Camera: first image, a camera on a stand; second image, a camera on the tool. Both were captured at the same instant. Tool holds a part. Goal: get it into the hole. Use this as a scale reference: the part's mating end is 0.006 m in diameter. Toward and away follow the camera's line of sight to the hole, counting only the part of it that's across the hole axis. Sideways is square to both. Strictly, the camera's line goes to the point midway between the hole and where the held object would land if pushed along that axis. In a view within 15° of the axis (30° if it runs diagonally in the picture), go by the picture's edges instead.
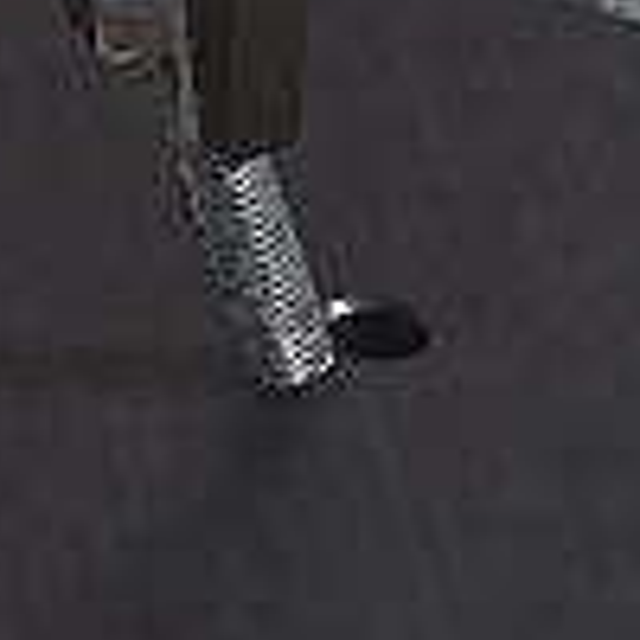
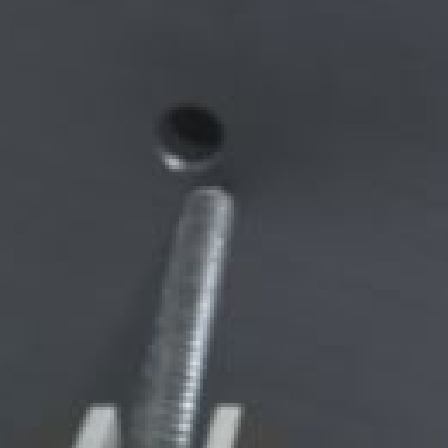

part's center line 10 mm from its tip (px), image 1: (257, 256)
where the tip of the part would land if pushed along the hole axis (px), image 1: (292, 372)
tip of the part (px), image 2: (210, 204)
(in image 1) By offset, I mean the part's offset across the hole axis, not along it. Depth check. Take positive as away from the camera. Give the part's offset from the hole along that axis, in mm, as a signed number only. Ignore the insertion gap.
-6.2
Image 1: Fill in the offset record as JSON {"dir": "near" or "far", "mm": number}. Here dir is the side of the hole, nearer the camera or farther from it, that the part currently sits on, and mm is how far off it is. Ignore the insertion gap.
{"dir": "near", "mm": 6.2}
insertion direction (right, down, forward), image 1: [0.03, 0.86, 0.51]
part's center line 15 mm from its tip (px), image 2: (186, 315)
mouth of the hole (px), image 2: (189, 137)
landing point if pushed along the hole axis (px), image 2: (212, 200)
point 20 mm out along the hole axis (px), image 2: (141, 229)
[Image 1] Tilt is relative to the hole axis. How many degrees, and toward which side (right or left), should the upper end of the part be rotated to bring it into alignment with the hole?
15° to the right
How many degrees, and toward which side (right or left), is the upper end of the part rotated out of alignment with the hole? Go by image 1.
15° to the left
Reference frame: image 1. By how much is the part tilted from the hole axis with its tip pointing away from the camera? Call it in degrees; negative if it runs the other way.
12
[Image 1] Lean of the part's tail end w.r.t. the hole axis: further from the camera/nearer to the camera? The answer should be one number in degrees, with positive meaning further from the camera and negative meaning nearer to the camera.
-12
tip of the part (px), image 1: (293, 359)
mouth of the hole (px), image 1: (376, 328)
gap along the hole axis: 1.0 mm
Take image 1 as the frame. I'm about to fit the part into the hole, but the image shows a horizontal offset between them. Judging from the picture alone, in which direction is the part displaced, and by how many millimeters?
Left, 5.7 mm.
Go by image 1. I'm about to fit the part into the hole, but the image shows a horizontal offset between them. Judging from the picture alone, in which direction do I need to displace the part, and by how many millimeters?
Right, 5.7 mm.
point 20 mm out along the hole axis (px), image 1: (388, 81)
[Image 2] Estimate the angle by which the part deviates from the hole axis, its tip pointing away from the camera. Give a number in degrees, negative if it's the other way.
-17
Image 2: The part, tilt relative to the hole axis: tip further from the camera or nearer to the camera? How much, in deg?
nearer, 17°
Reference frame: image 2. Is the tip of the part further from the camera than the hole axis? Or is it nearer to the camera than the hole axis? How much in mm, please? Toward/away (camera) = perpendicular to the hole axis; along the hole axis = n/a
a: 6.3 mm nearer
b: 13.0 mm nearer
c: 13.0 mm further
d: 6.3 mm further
d
